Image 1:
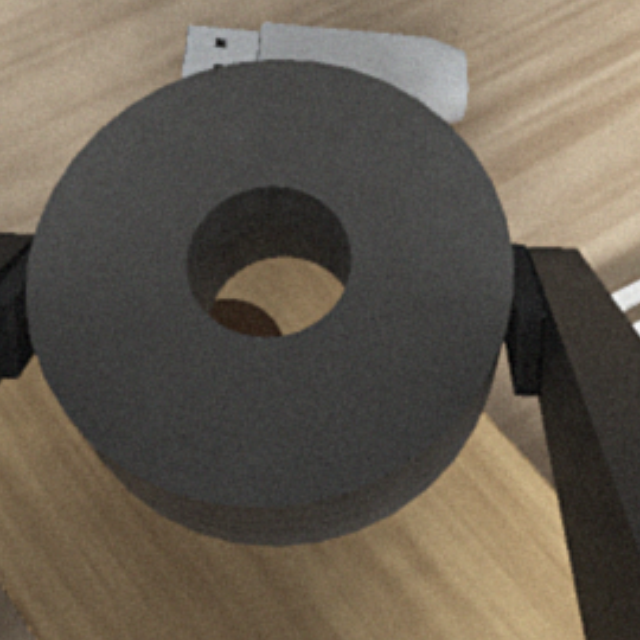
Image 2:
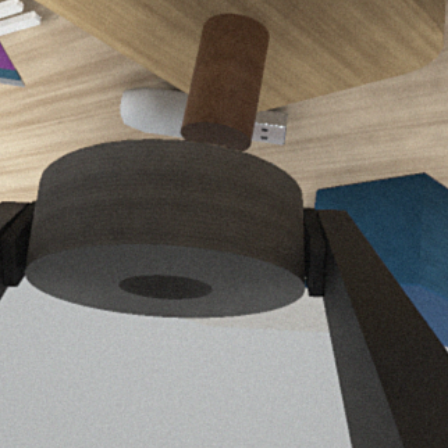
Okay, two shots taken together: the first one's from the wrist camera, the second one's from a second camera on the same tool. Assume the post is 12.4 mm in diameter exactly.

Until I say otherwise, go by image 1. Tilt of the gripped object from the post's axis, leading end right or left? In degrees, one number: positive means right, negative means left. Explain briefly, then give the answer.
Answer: Leading end at (281, 323)
10 mm back along its center line: (273, 282)
If it were straight, that would be at (289, 277)
The difference has a component of 15.5 px left
At about 11.02 px/mm, that's 15.5 / 11.02 = 1.4 mm
Its tail end leans asin(1.4 / 10) = 8° that way, so its leading end points right
So: 8
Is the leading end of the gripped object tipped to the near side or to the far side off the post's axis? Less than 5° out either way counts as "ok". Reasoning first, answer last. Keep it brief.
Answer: Leading end at (281, 323)
10 mm back along its center line: (273, 282)
If it were straight, that would be at (289, 277)
The difference has a component of 6.1 px to the near side
At about 9.89 px/mm, that's 6.1 / 9.89 = 0.6 mm
Its tail end leans asin(0.6 / 10) = 3° that way, so its leading end points to the far side
So: ok
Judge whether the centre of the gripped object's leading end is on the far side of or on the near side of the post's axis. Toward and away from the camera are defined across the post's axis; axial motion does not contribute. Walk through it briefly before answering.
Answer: Image 1: leading end at (281, 323), post at (228, 350)
Image 2: leading end at (171, 197), post at (215, 138)
Let g be the gap along the axis, d the offset away from image 1's camera, and s the offset to the right in image 1
s ≈ 5.1 mm
In image 1 it looks 2.9 mm out along the axis: 0.4 g + 0.92 d - 0.05 s = 2.9
In image 2 it looks 10.8 mm out along the axis: 0.92 g + 0.4 d + 0.03 s = 10.8
Solving: g = 12.4 mm, d = -2.0 mm
So: near side
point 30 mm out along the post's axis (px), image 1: (240, 211)
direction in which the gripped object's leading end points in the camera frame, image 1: [0.04, 0.51, 0.86]
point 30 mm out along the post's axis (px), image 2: (181, 312)
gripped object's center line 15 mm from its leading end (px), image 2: (165, 287)
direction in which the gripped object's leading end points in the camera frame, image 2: [0.04, -0.90, 0.44]
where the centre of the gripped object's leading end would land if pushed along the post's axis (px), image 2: (186, 129)
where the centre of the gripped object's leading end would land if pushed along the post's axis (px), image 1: (273, 372)
